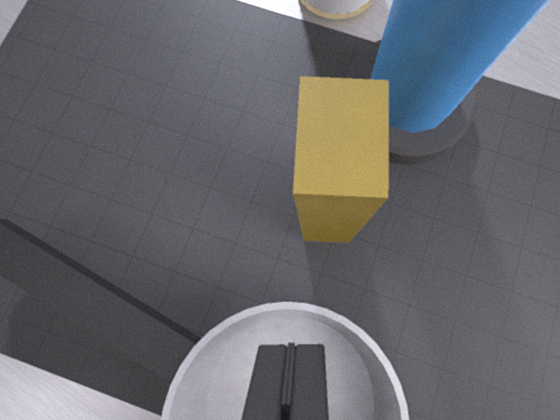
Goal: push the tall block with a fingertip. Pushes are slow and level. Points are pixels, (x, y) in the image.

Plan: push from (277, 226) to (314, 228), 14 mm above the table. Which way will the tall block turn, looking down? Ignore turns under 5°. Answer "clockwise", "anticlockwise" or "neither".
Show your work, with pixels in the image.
In the image, it goes mostly right.
The center of mass is at (332, 186). Projected to the push's height, it's at (328, 207).
The push's line passes below the center of mass.
Pushing right, below the center of mass, turns it counterclockwise.
Answer: anticlockwise
